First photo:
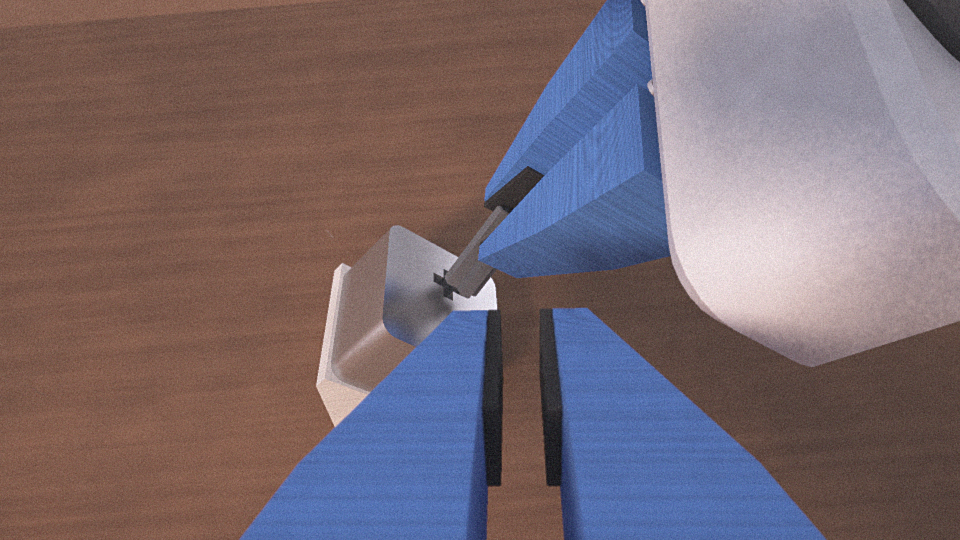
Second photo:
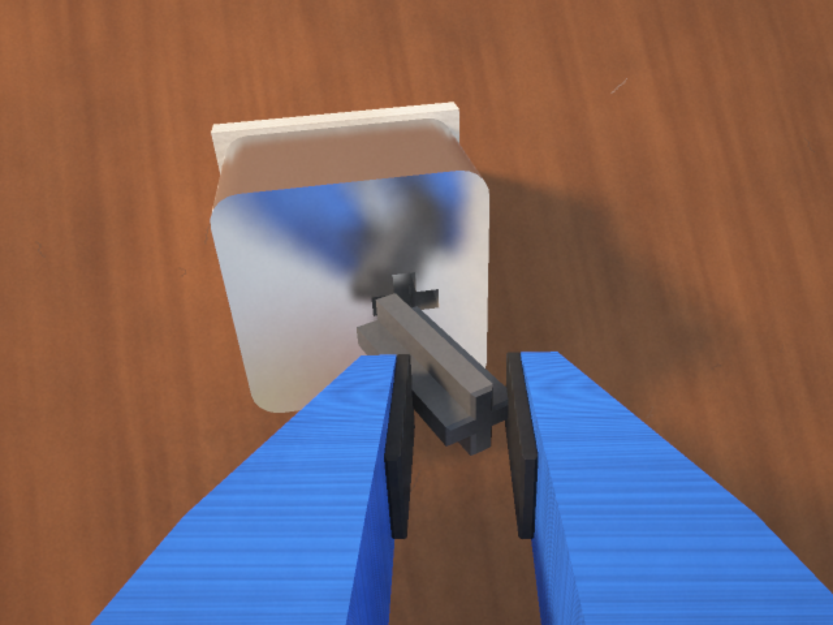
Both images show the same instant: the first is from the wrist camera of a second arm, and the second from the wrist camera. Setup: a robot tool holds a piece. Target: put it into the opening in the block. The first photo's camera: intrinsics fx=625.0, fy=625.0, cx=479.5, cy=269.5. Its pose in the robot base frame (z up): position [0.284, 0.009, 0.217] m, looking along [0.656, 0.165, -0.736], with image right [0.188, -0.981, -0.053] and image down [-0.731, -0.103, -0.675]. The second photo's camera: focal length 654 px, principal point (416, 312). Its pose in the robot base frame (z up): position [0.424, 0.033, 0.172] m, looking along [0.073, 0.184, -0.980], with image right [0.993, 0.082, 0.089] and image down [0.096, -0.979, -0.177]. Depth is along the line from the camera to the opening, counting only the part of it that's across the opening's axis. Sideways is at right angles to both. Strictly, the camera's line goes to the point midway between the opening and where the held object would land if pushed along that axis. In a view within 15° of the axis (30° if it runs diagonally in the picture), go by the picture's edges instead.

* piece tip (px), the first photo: (459, 287)
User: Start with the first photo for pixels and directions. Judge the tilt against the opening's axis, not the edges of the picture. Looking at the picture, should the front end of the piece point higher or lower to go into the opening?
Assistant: higher
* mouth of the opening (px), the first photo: (448, 284)
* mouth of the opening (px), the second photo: (405, 302)
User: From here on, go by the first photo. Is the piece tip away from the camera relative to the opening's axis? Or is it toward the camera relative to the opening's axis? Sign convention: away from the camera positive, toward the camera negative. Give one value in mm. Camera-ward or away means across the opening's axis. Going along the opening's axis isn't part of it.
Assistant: -3.3
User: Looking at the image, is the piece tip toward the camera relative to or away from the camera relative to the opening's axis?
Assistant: toward
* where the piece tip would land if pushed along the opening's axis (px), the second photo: (383, 309)
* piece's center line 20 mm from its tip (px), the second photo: (439, 377)
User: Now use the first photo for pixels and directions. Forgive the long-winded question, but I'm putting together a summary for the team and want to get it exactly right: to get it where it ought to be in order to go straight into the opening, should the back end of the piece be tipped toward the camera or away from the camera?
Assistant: Toward
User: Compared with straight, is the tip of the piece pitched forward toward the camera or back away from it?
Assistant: The tip is pitched forward toward the camera.
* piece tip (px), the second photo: (386, 323)
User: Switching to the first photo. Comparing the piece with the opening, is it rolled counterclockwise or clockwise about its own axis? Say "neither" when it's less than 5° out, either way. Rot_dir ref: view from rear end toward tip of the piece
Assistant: neither
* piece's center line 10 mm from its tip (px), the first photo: (475, 266)
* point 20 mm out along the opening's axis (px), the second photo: (422, 361)
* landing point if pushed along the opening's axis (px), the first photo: (450, 295)
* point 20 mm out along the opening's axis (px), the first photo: (482, 255)
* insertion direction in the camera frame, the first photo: [-0.65, 0.54, 0.54]
